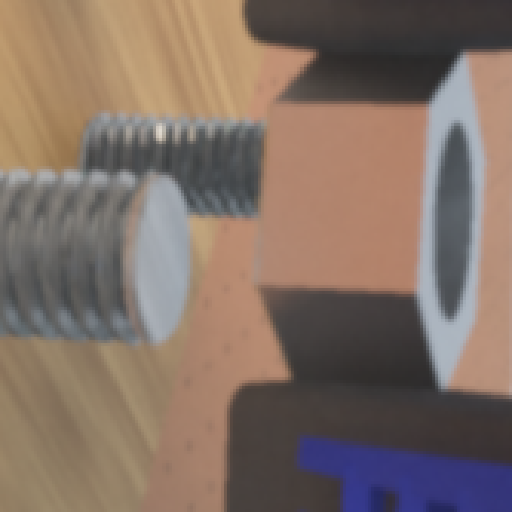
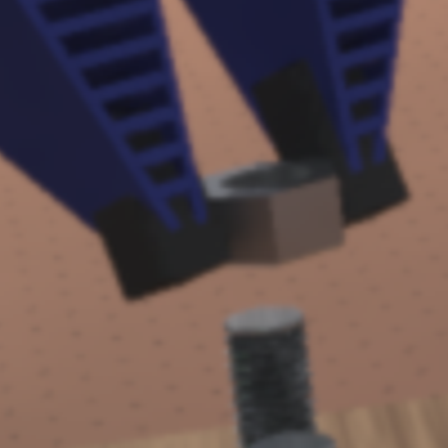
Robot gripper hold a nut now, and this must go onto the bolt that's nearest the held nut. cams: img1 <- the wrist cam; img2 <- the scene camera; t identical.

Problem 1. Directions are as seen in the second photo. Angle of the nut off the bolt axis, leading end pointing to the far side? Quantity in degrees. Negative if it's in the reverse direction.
-1
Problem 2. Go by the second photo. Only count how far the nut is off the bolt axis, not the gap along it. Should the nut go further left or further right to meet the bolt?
left
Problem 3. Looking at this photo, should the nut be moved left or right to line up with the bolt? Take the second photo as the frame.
It should be moved left.
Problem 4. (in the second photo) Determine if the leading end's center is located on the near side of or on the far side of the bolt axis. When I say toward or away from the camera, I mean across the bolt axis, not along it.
Far side
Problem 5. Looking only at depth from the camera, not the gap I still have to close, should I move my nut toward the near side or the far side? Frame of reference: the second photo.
Toward the near side.
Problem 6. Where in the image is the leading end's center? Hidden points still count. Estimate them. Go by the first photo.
(301, 215)
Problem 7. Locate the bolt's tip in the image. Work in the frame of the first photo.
(164, 260)
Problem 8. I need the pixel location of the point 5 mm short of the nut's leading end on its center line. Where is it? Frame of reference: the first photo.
(390, 218)
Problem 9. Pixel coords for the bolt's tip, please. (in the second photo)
(263, 317)
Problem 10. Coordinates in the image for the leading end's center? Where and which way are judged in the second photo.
(274, 247)
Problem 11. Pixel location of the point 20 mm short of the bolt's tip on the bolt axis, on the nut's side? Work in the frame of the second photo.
(245, 153)
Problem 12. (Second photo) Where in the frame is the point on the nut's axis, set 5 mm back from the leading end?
(269, 206)
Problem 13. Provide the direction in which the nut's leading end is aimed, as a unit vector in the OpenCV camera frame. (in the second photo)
[0.10, 0.98, 0.17]
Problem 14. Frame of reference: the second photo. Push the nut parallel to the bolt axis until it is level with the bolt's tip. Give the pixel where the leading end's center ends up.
(281, 311)
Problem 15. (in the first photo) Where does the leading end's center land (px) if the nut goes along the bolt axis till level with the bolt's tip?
(166, 210)
